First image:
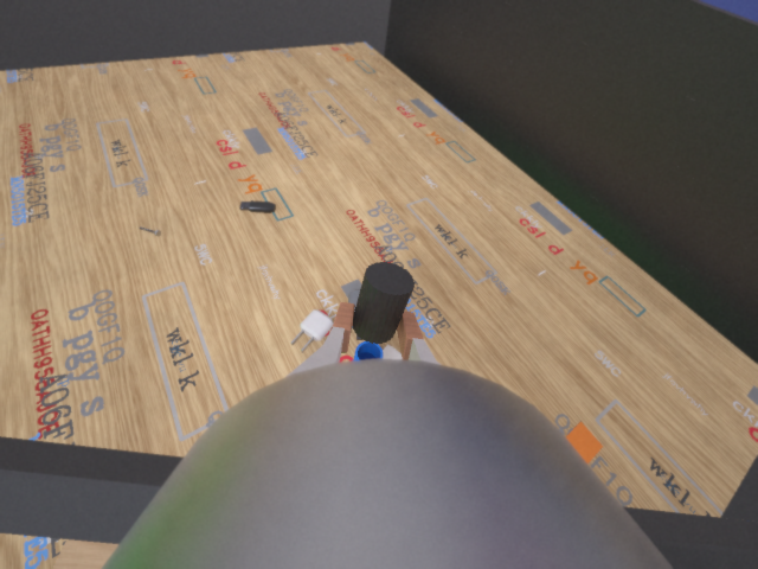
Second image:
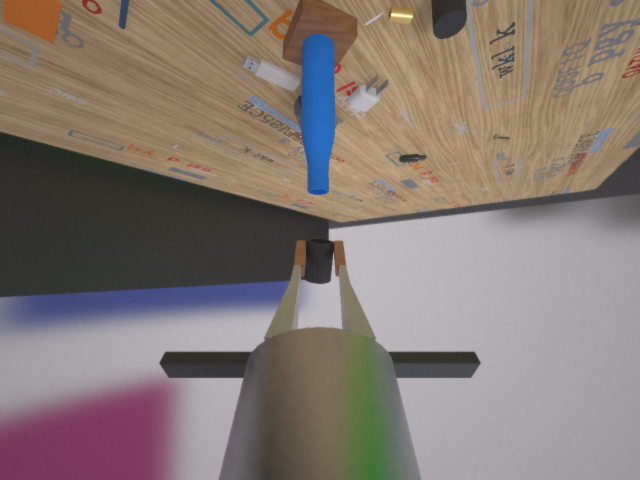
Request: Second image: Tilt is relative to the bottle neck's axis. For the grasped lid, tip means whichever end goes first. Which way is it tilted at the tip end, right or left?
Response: right
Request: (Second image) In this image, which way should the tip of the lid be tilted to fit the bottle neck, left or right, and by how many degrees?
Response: Left, 5 degrees
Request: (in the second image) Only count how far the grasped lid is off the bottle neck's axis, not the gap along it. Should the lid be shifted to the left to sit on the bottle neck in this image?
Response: Yes
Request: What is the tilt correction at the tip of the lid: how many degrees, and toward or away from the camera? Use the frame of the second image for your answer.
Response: 17° away from the camera
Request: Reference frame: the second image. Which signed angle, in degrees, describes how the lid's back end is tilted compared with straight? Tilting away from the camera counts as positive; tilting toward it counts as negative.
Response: +17°
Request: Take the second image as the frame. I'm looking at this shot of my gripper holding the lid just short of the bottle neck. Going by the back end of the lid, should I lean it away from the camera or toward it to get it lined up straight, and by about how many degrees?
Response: Toward the camera, 17°
